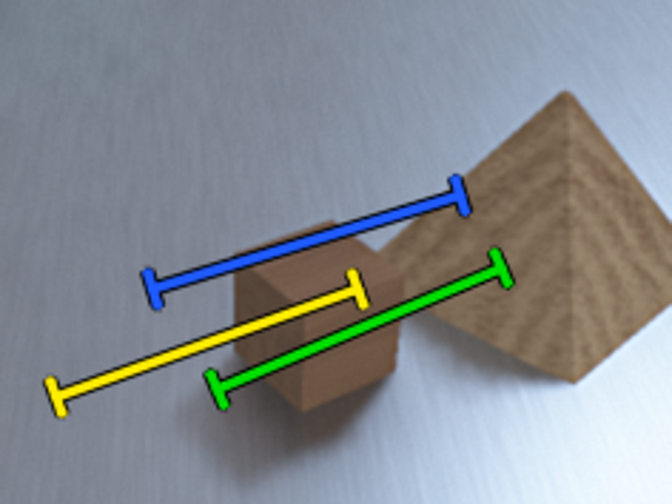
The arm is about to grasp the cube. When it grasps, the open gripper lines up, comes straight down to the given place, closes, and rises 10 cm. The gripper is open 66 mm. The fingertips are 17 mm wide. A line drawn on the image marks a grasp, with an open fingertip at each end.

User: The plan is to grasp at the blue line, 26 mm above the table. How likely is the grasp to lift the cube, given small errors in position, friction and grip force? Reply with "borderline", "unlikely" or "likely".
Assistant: unlikely
